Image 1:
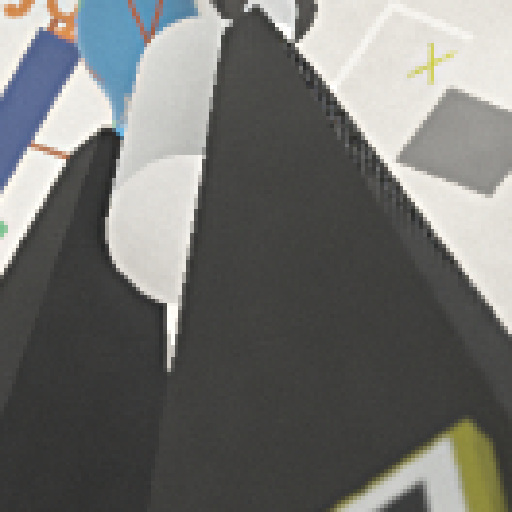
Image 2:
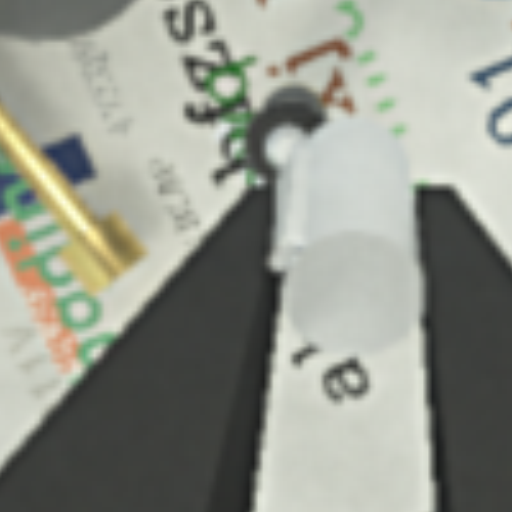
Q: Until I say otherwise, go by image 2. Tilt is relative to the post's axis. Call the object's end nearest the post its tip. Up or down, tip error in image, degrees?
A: Up 16.1°

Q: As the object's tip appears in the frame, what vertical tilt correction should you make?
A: Tip tilted down

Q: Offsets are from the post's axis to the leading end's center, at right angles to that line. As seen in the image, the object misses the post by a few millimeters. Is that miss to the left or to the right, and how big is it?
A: To the right, 9.9 mm

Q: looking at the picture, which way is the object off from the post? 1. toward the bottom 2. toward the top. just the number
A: 1

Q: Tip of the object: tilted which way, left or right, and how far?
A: 2.1° to the right

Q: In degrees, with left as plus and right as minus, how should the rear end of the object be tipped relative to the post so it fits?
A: -2.1°
